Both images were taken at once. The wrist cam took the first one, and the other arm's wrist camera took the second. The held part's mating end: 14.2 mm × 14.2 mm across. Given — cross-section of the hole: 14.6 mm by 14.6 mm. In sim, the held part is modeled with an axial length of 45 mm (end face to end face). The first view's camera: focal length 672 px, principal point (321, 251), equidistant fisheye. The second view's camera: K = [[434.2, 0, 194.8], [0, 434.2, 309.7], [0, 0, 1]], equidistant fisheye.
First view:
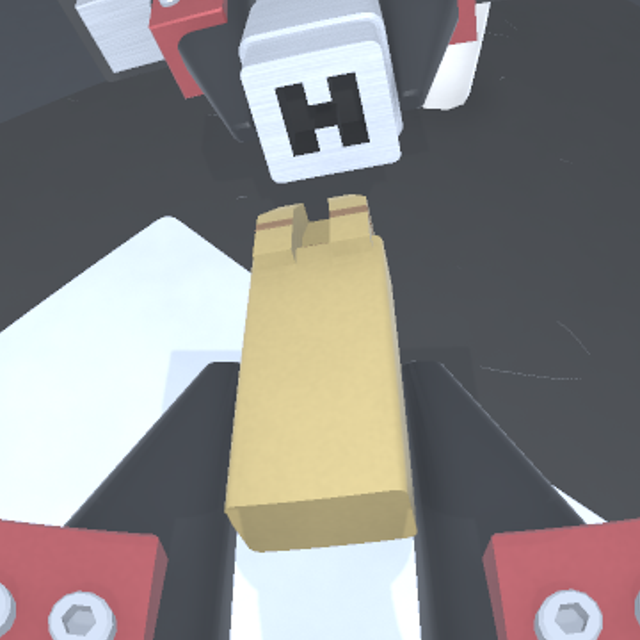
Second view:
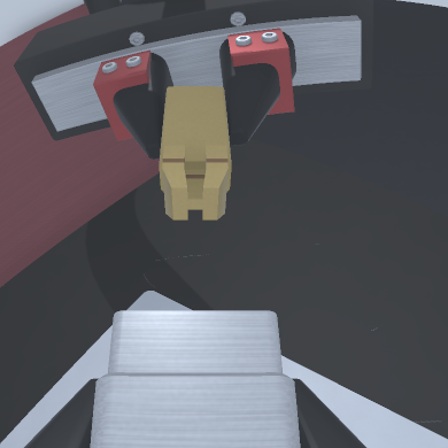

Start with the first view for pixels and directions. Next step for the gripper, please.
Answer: It's lined up and straight, so guide it straight in.
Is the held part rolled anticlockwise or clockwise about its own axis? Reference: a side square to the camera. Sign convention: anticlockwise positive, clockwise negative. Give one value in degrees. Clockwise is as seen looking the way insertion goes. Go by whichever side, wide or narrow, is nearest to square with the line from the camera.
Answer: 12.4
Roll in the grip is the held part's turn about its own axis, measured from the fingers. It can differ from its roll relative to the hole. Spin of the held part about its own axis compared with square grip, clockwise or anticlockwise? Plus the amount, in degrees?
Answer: anticlockwise, 12.2°
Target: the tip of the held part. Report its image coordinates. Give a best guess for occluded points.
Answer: (323, 229)
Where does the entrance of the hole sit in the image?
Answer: (323, 115)
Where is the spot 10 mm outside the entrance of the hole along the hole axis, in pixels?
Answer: (323, 142)
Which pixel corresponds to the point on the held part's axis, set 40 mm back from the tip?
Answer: (323, 481)
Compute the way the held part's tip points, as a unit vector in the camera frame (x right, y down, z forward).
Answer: [0.00, -0.63, 0.78]
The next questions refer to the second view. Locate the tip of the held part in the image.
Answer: (195, 204)
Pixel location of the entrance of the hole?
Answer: (195, 348)
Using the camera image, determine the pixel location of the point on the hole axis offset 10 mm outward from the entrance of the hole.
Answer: (195, 299)
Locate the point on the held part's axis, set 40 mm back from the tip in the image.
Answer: (195, 108)
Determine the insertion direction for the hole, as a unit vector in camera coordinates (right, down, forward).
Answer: [0.00, 0.85, -0.52]
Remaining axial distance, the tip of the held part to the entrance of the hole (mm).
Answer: 34.8 mm
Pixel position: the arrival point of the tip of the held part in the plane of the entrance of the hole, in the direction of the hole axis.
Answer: (195, 347)
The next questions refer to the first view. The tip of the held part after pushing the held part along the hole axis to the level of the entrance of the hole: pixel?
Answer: (323, 114)
